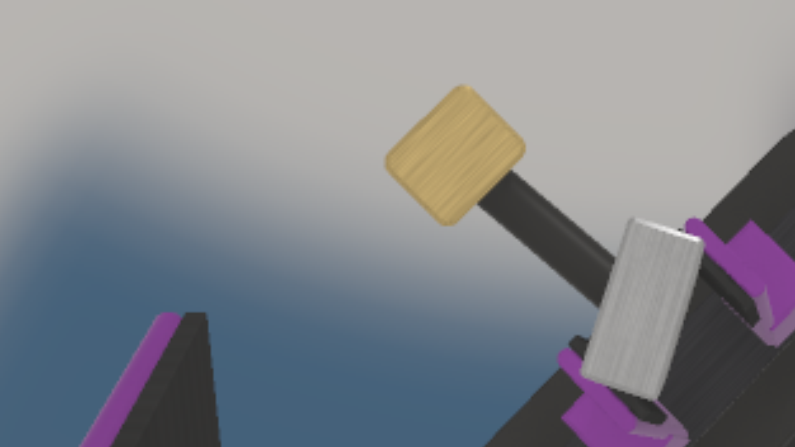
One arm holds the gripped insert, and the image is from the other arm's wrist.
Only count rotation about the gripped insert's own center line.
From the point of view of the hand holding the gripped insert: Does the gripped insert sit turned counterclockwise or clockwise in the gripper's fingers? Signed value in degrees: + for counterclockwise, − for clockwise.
-26.9

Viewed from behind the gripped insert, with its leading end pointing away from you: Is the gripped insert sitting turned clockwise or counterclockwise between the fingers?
Clockwise
